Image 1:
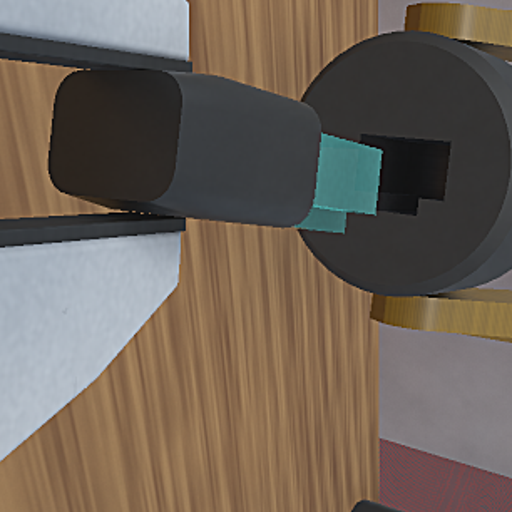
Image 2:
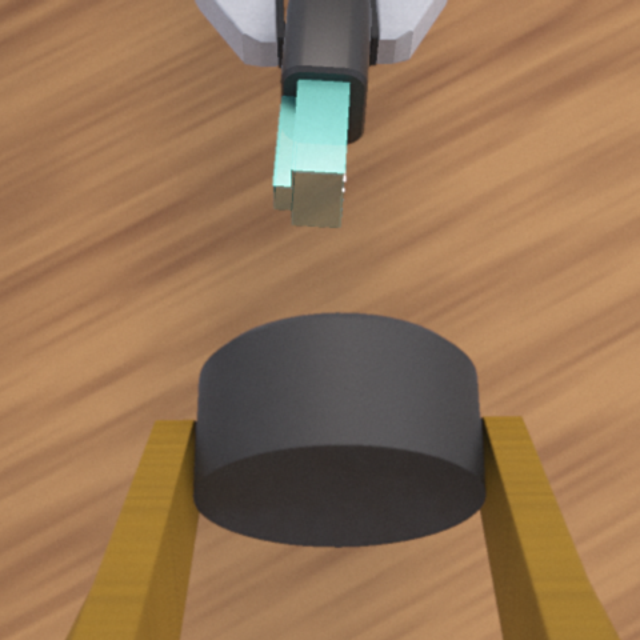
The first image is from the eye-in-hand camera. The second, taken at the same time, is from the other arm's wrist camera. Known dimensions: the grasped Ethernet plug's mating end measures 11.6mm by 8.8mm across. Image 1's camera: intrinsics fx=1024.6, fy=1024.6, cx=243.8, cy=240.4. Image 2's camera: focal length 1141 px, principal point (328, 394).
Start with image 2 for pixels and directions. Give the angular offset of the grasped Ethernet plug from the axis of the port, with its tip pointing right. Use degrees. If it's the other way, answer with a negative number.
-3
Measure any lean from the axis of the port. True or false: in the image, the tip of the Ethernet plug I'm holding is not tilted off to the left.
False
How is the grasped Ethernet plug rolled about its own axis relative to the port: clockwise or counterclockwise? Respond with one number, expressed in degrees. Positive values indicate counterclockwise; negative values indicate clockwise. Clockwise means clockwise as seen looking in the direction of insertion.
2
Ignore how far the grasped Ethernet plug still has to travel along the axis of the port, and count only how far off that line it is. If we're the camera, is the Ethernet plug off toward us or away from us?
toward us
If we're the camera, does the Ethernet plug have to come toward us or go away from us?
away from us
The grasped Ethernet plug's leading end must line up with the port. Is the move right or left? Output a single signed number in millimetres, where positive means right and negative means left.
2.2
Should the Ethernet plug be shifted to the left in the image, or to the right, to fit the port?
It should be shifted to the right.
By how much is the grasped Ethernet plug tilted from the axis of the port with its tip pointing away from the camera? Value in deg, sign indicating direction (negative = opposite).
-1
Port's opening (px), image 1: (401, 166)
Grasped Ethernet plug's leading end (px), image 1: (330, 179)
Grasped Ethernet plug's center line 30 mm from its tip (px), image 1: (148, 141)
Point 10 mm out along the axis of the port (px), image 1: (365, 162)
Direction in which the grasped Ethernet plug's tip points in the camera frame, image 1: [0.56, 0.05, 0.83]
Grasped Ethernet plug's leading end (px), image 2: (316, 201)
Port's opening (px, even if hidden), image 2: (335, 369)
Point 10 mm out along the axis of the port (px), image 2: (335, 298)
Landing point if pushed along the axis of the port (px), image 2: (317, 360)
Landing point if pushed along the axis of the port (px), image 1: (418, 186)
